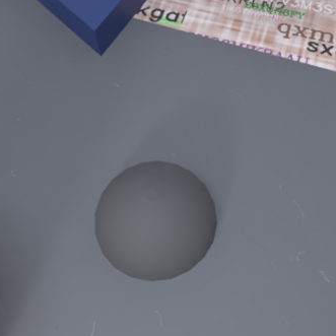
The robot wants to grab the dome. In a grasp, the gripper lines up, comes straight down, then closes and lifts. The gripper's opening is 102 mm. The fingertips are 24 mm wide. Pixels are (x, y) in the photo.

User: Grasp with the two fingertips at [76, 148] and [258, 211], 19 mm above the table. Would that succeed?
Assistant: No
